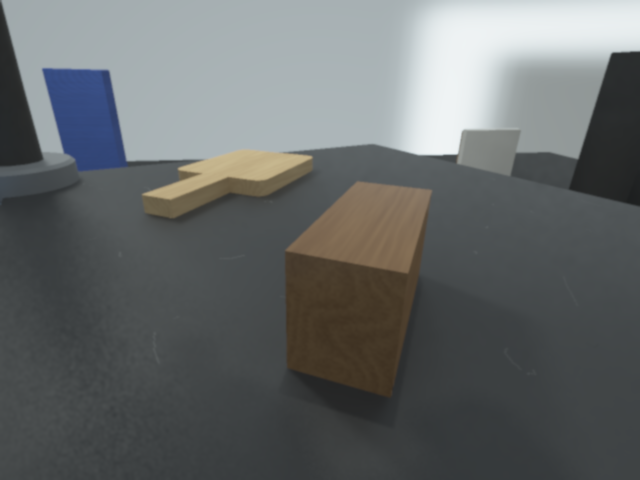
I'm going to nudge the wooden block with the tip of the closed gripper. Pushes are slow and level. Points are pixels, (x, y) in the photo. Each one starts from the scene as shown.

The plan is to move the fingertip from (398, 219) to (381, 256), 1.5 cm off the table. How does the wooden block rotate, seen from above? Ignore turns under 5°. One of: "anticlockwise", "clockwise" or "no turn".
no turn

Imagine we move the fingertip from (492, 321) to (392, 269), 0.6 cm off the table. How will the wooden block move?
It slides, and turns counterclockwise by about 30° (seen from above).

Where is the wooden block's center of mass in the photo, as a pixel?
(370, 265)

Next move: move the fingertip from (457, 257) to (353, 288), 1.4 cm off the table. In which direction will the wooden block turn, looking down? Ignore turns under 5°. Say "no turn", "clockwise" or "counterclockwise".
counterclockwise

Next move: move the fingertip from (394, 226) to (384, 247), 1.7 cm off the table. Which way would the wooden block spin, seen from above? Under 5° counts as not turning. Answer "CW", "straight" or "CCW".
straight

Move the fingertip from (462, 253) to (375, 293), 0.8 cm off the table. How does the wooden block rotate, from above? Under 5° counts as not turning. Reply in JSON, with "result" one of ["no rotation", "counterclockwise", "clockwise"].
{"result": "counterclockwise"}

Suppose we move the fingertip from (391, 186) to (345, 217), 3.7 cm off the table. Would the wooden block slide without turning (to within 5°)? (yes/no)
no

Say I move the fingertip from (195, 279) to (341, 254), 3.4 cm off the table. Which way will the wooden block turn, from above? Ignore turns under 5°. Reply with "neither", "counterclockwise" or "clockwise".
counterclockwise
